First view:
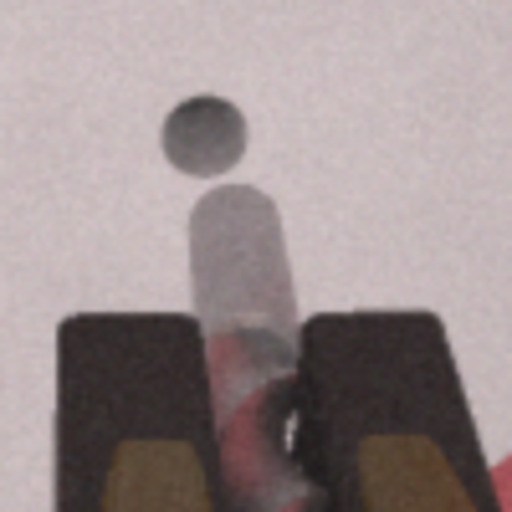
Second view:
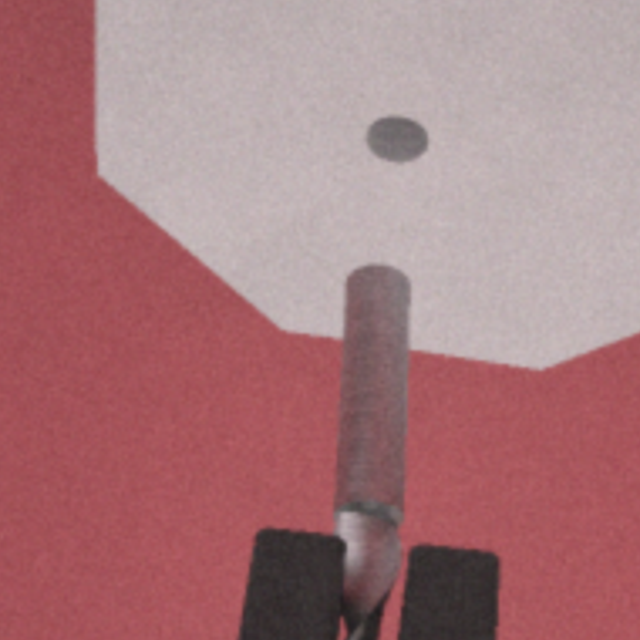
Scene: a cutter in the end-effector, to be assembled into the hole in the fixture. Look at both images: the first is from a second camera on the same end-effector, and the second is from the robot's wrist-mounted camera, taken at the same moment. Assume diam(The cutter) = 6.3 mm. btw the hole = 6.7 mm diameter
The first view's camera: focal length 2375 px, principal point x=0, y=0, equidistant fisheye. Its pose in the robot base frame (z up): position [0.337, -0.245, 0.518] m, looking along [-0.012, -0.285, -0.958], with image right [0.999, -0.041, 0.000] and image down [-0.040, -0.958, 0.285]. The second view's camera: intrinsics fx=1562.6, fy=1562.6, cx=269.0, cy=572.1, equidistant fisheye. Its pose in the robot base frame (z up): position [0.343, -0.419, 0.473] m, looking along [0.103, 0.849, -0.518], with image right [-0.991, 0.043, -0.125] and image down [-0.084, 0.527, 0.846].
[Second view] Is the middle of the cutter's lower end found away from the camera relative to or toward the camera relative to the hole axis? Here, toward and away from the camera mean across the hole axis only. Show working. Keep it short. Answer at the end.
The second view: leading end at x=378, y=279, hole at x=397, y=139
The first view: leading end at x=234, y=225, hole at x=204, y=136
Let g be the gap along the axis, d the offset away from the second view's camera, and s the offset to the right in the second view
s ≈ -0.4 mm
In the second view it looks 13.8 mm out along the axis: 0.67 g + 0.74 d = 13.8
In the first view it looks 6.3 mm out along the axis: 0.35 g - 0.9 d - 0.25 s = 6.3
Solving: g = 19.7 mm, d = 0.8 mm
Final answer: Away
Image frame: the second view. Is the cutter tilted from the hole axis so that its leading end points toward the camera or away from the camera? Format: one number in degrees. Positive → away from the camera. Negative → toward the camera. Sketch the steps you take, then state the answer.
Leading end at x=378, y=279
30 mm back along its center line: x=367, y=551
If it were straight, that would be at x=348, y=535
The difference has a component of 15.1 px away from the camera
At about 6.2 px/mm, that's 15.1 / 6.2 = 2.4 mm
Its tail end leans asin(2.4 / 30) = 5° that way, so its leading end points toward the camera
Final answer: -5
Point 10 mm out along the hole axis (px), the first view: x=216, y=184
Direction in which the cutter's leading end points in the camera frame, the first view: [0.06, -0.21, 0.98]
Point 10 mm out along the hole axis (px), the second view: x=390, y=205
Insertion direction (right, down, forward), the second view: [0.13, -0.85, 0.52]
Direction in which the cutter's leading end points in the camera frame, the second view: [0.07, -0.89, 0.45]
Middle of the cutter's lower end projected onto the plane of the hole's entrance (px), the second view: x=393, y=144
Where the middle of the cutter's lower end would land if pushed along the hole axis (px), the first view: x=210, y=127
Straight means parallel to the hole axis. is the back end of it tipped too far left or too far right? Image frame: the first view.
left
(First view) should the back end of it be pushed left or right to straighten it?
right
